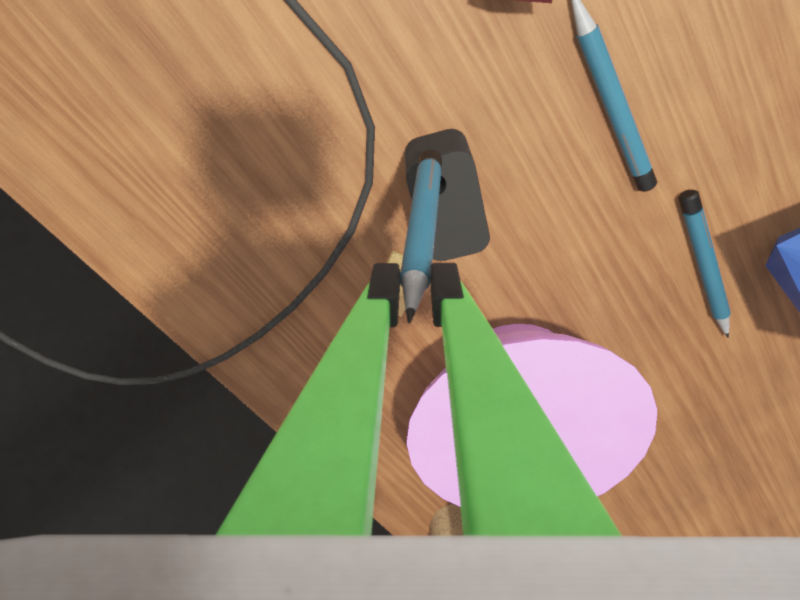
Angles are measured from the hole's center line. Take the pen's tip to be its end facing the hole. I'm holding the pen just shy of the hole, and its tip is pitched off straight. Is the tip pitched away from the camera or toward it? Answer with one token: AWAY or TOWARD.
TOWARD
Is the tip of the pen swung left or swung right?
It's swung right.
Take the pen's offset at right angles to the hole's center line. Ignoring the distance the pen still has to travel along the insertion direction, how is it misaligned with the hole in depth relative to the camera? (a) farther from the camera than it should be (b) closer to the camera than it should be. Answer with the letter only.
b
